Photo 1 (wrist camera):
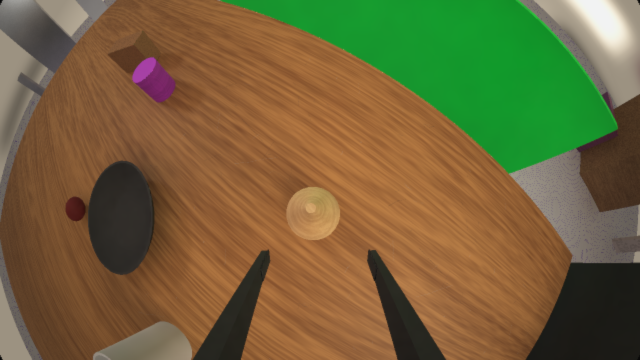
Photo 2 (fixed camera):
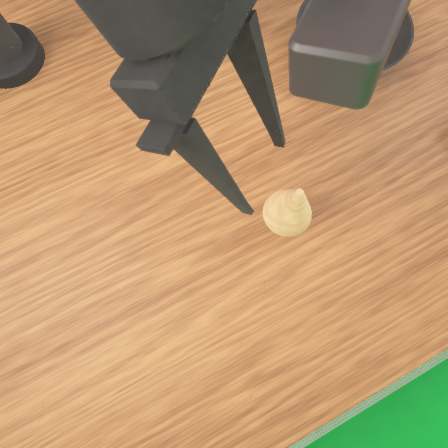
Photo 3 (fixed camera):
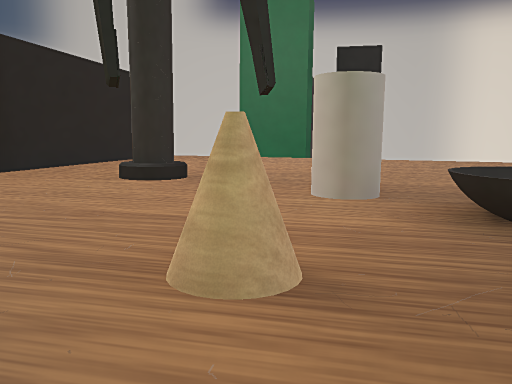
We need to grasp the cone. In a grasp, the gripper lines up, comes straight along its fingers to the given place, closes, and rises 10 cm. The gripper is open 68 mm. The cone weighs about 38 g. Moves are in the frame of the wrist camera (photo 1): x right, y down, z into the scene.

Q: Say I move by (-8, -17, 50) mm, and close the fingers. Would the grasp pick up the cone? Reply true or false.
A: true

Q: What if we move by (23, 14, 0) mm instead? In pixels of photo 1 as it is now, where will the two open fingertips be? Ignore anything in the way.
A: (302, 275) and (396, 271)

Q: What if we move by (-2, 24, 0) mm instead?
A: (269, 285) and (363, 285)
